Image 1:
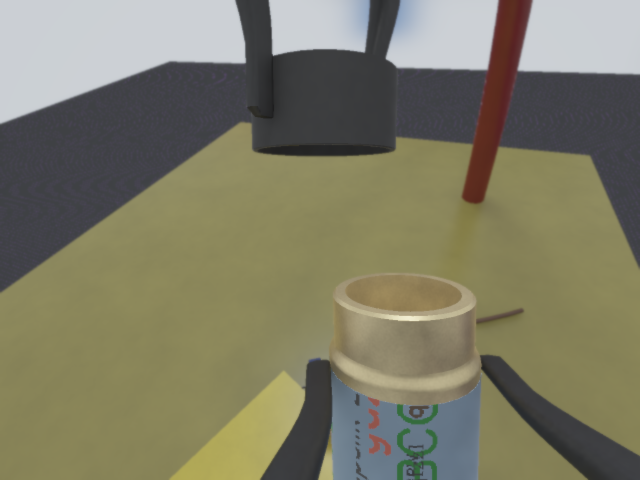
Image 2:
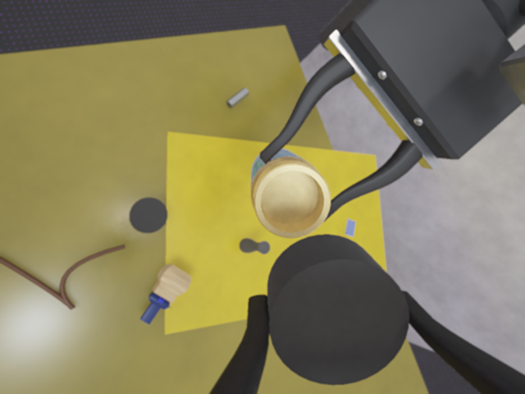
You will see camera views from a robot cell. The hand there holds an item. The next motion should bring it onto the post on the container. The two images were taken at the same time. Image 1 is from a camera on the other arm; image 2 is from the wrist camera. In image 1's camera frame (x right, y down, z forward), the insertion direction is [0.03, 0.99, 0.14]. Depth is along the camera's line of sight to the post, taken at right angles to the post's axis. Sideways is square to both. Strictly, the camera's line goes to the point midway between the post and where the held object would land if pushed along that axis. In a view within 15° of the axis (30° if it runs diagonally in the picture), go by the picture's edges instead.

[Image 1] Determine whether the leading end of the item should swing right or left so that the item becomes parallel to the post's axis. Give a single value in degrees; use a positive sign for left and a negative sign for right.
-2

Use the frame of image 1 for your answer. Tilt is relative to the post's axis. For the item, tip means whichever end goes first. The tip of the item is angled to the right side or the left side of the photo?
It is angled to the left side.

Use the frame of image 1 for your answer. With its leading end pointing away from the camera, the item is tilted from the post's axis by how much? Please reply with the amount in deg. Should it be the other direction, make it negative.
0

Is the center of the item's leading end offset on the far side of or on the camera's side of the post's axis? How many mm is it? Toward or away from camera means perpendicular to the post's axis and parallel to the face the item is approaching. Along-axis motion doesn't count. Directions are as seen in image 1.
8.9 mm to the far side

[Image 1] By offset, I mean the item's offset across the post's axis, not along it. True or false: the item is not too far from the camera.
False
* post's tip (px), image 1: (401, 290)
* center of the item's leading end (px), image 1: (323, 151)
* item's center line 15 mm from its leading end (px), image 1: (323, 105)
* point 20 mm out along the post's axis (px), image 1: (401, 228)
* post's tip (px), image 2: (292, 202)
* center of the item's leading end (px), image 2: (322, 287)
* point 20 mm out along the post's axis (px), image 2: (298, 212)
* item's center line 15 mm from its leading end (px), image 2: (332, 309)
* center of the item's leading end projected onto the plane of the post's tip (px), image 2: (303, 243)
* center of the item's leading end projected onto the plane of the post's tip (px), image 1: (327, 281)
